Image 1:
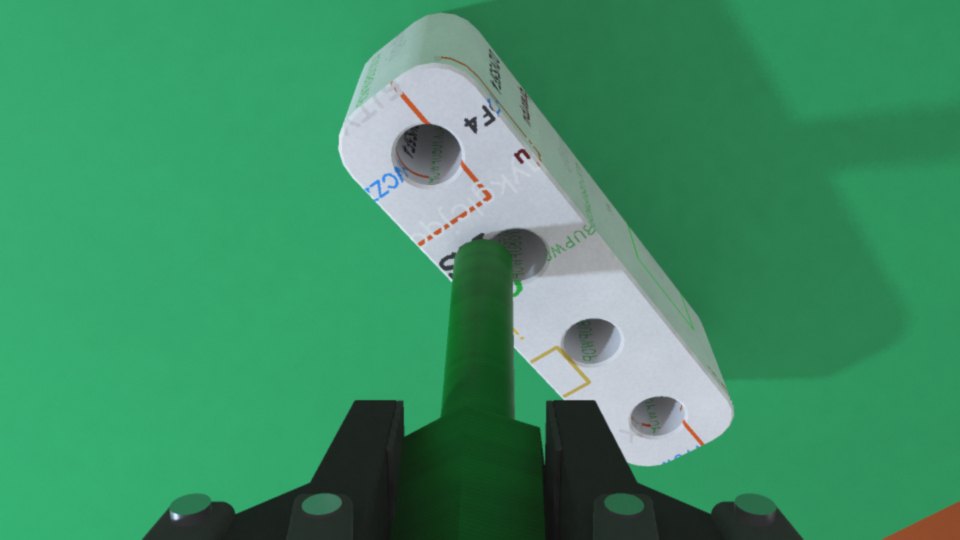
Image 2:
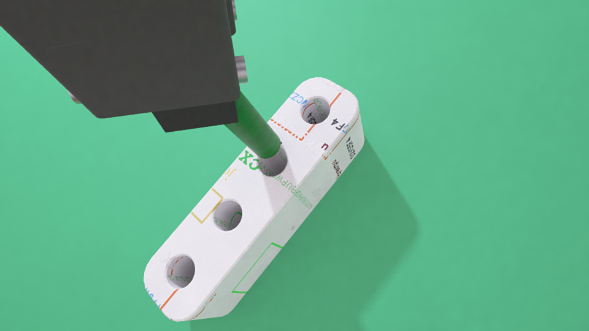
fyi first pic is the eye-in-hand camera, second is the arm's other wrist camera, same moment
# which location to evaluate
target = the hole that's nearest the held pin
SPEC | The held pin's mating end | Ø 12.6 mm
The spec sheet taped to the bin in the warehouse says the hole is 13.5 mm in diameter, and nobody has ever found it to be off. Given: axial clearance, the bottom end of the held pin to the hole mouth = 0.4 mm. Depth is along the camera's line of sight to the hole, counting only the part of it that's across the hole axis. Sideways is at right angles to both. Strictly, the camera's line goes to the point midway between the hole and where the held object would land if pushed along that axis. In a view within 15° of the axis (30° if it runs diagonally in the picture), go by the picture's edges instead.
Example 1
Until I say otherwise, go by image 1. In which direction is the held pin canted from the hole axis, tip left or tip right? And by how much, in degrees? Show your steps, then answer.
Tip at (483, 258)
50 mm back along its center line: (477, 434)
If it were straight, that would be at (484, 422)
The difference has a component of 8.1 px left
At about 6.06 px/mm, that's 8.1 / 6.06 = 1.3 mm
Its tail end leans asin(1.3 / 50) = 1° that way, so its tip points right
Final answer: Right, 1°
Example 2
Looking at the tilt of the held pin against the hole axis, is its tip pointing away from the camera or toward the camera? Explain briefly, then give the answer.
Tip at (483, 258)
50 mm back along its center line: (477, 434)
If it were straight, that would be at (484, 422)
The difference has a component of 11.9 px away from the camera
At about 4.41 px/mm, that's 11.9 / 4.41 = 2.7 mm
Its tail end leans asin(2.7 / 50) = 3° that way, so its tip points toward the camera
Final answer: Toward
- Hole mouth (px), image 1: (516, 256)
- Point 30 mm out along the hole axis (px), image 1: (522, 343)
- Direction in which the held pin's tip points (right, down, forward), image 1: [0.02, -0.59, 0.80]
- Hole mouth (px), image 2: (272, 161)
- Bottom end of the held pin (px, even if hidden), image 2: (268, 147)
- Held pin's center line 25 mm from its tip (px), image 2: (243, 120)
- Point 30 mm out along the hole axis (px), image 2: (244, 130)
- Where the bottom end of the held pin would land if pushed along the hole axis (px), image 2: (269, 147)
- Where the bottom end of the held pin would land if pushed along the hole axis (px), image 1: (483, 257)
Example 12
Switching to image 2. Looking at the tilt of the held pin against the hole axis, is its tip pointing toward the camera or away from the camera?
Toward
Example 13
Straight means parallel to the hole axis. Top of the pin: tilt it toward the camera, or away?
Toward
